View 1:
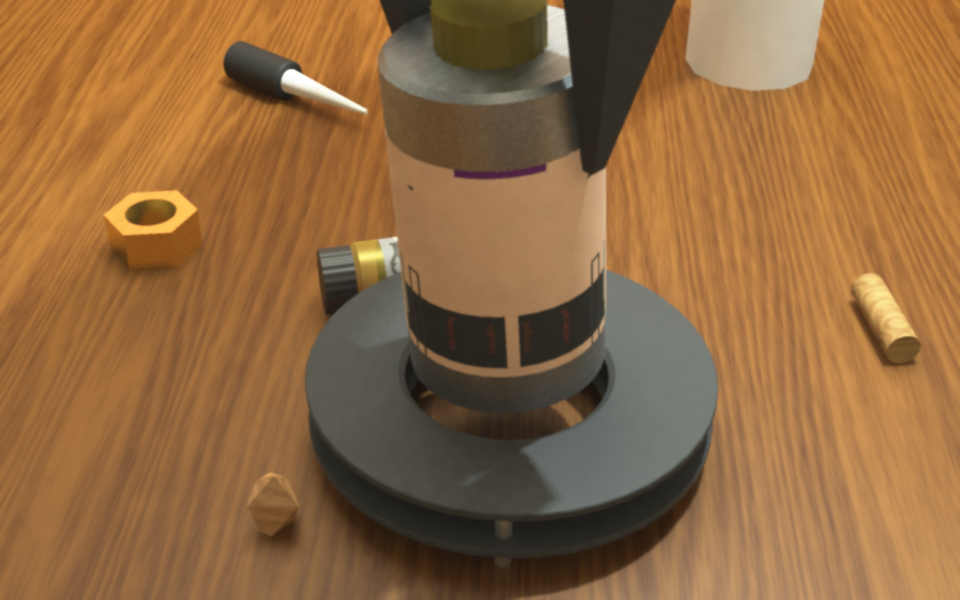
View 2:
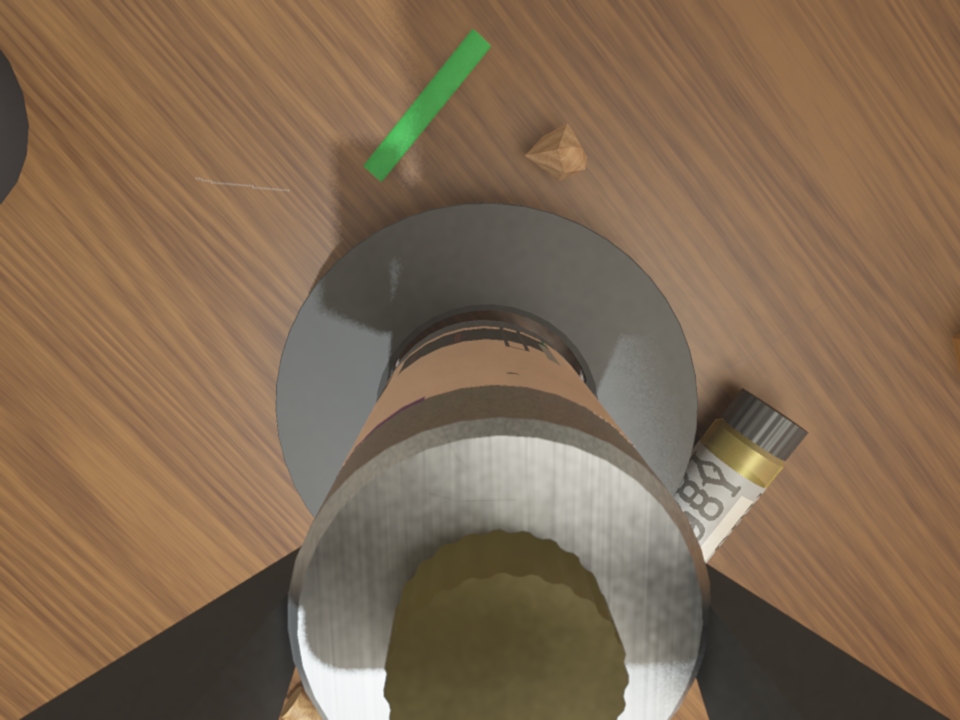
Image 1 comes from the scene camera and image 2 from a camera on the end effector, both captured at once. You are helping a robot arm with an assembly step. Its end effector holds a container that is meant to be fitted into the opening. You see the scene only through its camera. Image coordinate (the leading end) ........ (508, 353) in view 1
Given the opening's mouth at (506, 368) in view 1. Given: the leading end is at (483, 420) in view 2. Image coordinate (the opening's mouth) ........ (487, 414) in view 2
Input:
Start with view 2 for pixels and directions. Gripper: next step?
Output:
Swing the container's tail end 2° left and 3° away from the camera, pivoting on its leading end. Then guide it straight in.

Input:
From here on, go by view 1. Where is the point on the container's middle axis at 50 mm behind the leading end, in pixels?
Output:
(500, 223)

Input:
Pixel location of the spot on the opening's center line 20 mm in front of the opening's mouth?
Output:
(508, 319)

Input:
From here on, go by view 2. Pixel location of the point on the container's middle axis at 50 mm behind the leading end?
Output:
(488, 480)

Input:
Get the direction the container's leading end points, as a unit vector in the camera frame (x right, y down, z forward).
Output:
[-0.03, -0.19, 0.98]

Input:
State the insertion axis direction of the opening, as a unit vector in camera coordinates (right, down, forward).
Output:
[0.02, -0.24, 0.97]

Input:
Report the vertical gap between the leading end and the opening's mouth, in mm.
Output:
7 mm

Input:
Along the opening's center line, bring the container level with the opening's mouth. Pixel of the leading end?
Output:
(483, 412)

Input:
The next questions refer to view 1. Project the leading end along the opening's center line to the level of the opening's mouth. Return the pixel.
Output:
(507, 370)

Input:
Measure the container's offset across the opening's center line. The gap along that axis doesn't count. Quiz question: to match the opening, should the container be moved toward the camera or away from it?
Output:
Away from it

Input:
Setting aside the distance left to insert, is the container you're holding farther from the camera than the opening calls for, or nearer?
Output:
Nearer
